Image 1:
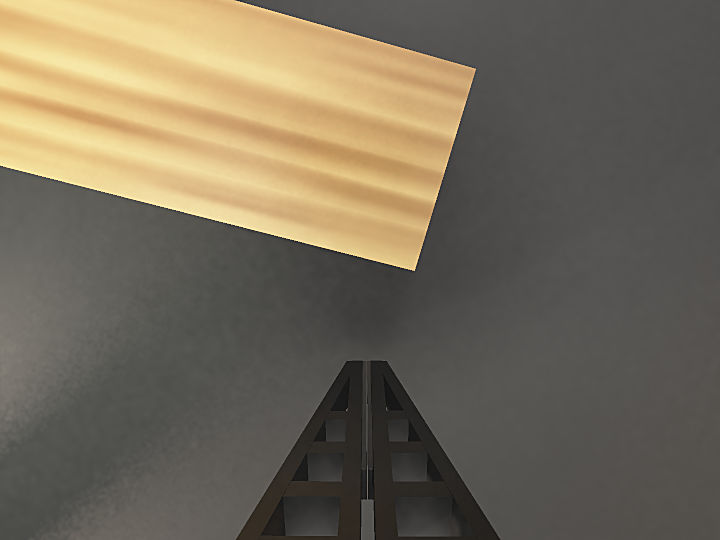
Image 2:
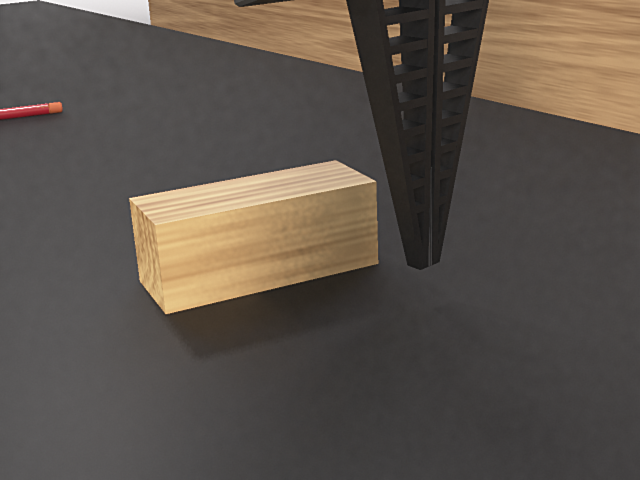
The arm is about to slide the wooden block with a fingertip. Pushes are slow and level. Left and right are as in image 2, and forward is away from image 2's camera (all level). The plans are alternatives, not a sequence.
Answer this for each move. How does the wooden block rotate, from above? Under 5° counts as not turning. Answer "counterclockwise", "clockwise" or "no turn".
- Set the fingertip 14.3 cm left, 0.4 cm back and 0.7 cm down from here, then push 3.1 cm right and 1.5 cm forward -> no turn
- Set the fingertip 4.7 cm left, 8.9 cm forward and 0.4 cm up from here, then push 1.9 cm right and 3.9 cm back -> clockwise
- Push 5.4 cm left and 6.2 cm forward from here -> counterclockwise
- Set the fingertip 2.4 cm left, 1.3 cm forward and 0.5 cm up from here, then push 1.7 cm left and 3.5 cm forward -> counterclockwise
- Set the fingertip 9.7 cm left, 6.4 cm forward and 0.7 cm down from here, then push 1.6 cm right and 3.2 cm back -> counterclockwise
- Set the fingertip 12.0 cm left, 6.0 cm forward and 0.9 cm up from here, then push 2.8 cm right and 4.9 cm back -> counterclockwise
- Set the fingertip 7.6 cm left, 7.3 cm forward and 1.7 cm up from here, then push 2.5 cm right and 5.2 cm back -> clockwise
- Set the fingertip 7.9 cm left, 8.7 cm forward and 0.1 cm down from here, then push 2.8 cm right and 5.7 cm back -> clockwise
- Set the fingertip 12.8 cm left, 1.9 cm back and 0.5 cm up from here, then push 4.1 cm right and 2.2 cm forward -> counterclockwise
